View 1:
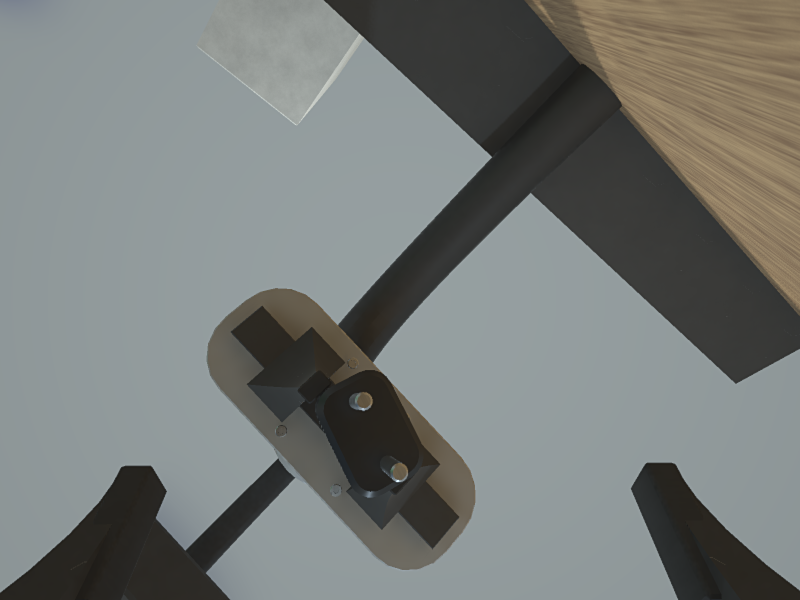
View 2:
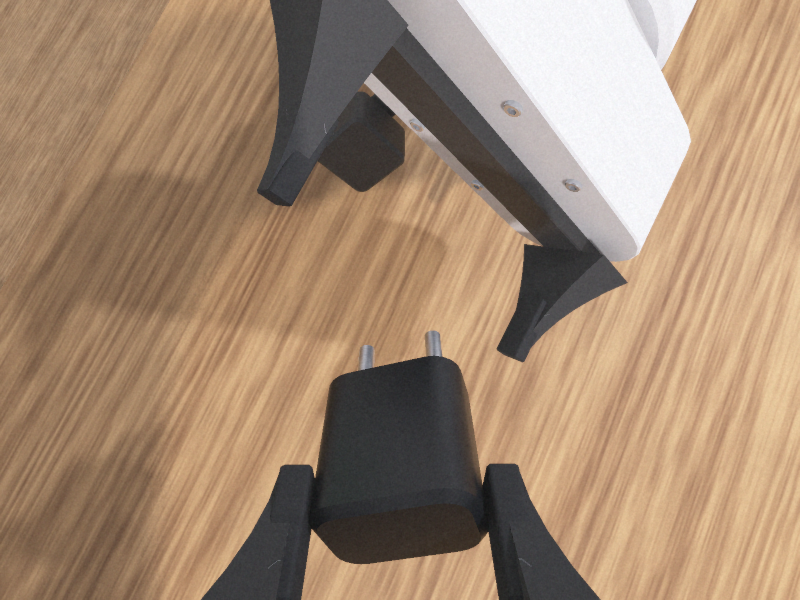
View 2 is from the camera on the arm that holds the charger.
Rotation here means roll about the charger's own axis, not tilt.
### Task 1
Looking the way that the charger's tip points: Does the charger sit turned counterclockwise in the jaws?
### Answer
yes
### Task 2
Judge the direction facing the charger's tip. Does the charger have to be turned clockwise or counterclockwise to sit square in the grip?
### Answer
counterclockwise
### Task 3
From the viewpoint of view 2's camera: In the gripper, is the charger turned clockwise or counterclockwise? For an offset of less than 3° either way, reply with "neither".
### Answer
counterclockwise
